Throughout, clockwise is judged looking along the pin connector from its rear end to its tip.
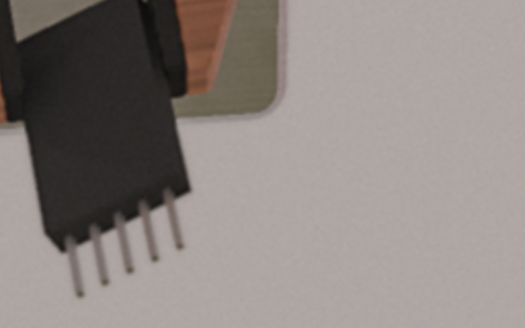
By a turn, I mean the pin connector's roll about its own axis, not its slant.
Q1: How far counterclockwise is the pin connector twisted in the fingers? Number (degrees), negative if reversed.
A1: -24
